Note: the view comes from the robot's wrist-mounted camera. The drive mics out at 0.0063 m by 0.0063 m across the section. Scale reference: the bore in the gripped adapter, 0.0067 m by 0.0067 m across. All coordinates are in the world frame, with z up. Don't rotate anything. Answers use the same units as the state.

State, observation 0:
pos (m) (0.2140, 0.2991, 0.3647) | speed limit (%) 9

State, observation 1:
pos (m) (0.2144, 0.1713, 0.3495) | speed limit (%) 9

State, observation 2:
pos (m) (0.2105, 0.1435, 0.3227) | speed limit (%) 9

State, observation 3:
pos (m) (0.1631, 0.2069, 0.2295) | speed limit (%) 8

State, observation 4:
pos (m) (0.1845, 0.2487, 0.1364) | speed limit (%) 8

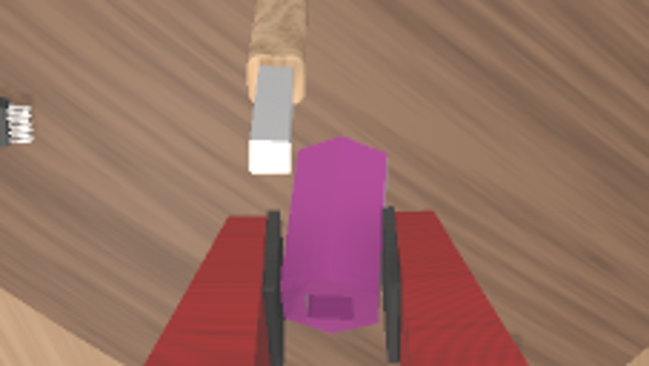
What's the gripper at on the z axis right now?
0.1364

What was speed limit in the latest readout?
8%

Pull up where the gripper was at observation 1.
(0.2144, 0.1713, 0.3495)
